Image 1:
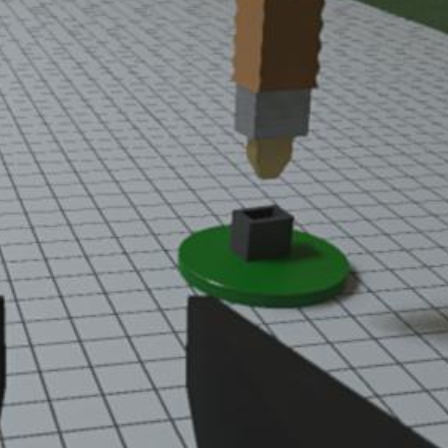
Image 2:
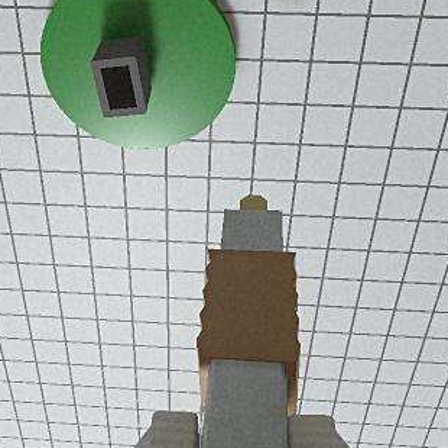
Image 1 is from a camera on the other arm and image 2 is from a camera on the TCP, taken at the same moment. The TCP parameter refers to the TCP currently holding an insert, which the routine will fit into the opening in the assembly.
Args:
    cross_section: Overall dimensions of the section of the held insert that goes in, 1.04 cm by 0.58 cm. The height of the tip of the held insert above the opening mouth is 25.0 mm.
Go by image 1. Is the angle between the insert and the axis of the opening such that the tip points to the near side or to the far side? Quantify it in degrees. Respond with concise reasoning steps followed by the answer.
If it were straight, the insert would be seen about 71° from end-on
It's seen about 74° from end-on
Its rear end leans 74 - 71 = 3° to the far side, so its tip points to the near side
=> near side, 3 degrees
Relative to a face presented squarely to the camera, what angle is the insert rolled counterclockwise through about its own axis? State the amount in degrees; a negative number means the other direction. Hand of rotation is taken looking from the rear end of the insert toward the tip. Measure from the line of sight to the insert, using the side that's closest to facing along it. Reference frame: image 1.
+28
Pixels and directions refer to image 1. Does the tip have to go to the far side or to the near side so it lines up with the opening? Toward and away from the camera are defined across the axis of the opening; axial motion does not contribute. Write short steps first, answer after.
Image 1: tip at (267, 178), opening at (263, 213)
Image 2: tip at (254, 202), opening at (119, 88)
Let g be the gap along the axis, d the offset away from image 1's camera, and s the offset to the right in image 1
s ≈ 0.2 mm
In image 1 it looks 9.5 mm out along the axis: 0.93 g + 0.37 d = 9.5
In image 2 it looks 37.4 mm across the axis (right is positive): -1.0 d + 0.08 s = 37.4
Solving: g = 25.1 mm, d = -37.4 mm
=> far side
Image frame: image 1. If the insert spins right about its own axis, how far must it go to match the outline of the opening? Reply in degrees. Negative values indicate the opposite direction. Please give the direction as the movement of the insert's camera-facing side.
+5
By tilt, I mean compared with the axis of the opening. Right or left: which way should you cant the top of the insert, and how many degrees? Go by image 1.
Right, 2 degrees
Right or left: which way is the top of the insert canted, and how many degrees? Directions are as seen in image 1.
Left, 2 degrees
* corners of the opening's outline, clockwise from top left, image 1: (240, 211), (273, 207), (285, 215), (252, 220)
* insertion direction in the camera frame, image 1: [-0.03, 0.92, 0.40]
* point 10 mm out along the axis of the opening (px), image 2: (112, 107)
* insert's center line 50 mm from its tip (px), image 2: (247, 398)
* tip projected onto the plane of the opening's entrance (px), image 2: (250, 144)
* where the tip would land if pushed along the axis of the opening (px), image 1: (258, 263)
